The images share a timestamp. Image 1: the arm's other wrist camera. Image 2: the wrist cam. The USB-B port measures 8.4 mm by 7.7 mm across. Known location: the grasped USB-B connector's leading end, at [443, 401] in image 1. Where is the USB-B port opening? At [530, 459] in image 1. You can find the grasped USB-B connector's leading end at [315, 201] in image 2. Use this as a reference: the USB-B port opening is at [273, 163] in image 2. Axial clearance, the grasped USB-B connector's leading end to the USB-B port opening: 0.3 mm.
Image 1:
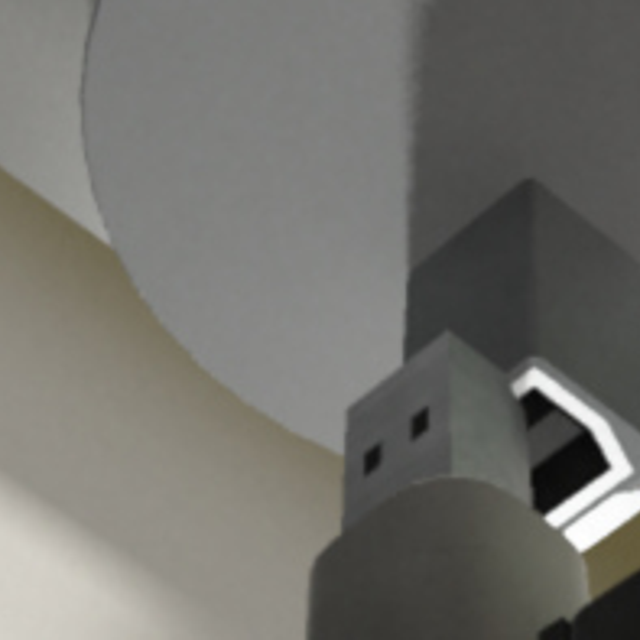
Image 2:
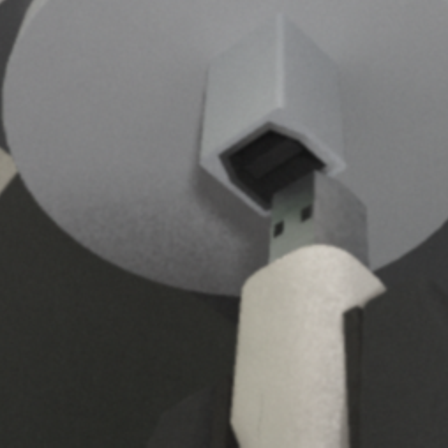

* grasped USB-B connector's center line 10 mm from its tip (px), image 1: [446, 539]
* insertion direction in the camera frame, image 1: [0.02, -0.48, 0.88]
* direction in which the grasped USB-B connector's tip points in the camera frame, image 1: [-0.01, -0.48, 0.88]
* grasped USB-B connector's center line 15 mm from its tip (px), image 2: [314, 318]
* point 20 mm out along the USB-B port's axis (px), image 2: [271, 325]
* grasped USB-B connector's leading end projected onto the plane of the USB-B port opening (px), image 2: [315, 199]
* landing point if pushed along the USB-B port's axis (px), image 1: [443, 397]
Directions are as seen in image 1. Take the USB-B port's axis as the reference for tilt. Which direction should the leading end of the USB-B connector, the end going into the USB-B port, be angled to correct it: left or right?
right
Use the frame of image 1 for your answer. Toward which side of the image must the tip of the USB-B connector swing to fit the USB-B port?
Right
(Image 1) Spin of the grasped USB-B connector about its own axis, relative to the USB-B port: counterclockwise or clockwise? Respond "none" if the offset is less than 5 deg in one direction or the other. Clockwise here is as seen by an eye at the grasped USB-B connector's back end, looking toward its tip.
none
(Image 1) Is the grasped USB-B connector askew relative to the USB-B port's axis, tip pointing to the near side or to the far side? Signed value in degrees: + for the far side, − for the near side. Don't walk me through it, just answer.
-0.2
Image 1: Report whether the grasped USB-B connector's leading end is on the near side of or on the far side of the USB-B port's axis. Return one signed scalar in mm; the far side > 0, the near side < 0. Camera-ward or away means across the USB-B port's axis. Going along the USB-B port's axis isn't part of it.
-5
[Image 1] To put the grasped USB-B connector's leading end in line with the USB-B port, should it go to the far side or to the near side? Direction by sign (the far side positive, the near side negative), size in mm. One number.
5
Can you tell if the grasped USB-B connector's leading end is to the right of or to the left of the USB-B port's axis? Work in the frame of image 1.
left
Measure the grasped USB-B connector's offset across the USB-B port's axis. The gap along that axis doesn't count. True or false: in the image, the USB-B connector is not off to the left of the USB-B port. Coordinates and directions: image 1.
False
